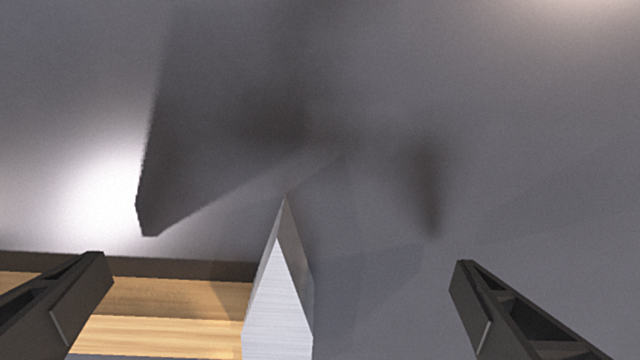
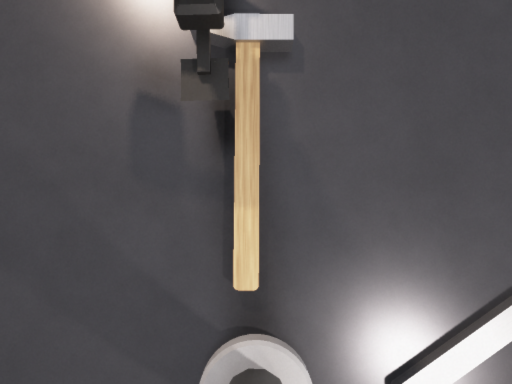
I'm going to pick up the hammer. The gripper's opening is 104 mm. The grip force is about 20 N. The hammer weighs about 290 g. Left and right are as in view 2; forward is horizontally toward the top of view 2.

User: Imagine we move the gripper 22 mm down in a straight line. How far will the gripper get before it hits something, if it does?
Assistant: About 13 mm
